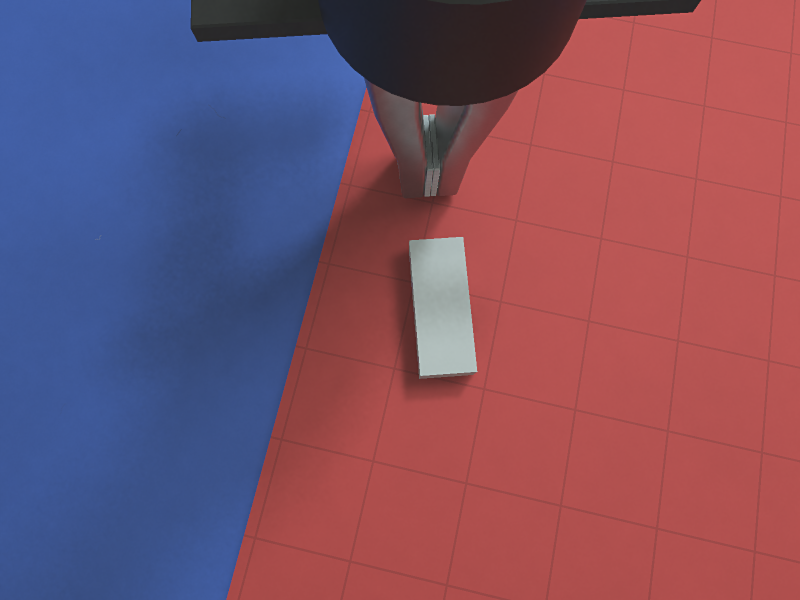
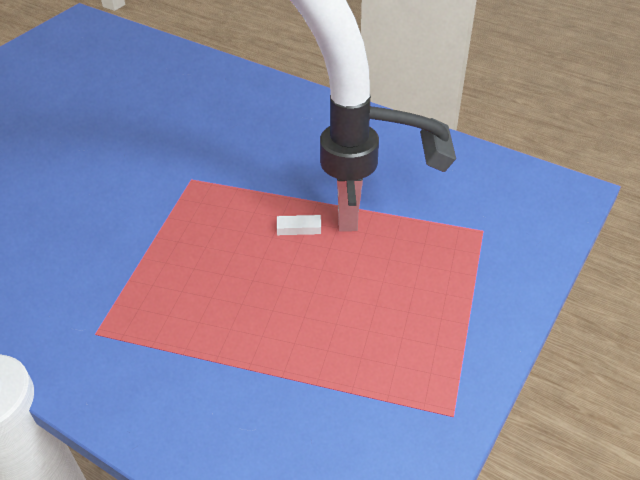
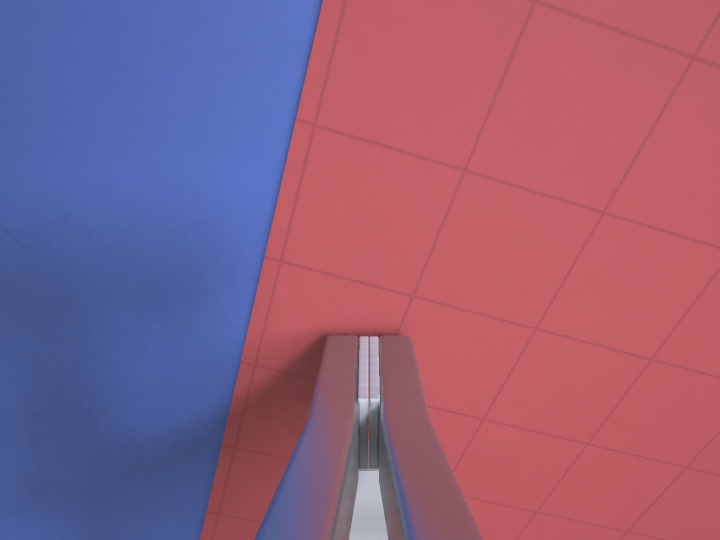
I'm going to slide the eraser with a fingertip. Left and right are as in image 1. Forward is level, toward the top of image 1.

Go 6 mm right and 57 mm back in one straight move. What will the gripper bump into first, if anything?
The eraser
